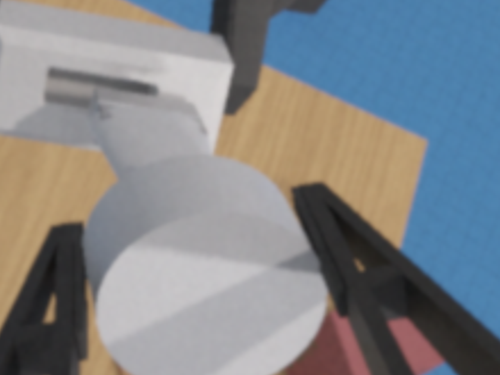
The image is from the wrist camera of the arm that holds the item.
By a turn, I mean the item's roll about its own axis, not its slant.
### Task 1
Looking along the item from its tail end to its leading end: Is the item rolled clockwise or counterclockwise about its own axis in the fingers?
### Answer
Clockwise
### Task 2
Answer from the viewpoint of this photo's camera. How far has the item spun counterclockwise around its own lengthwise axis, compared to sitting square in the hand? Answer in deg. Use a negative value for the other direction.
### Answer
-23.0
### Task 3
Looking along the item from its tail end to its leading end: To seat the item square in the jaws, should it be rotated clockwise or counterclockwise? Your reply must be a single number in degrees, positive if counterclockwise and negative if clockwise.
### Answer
23.0
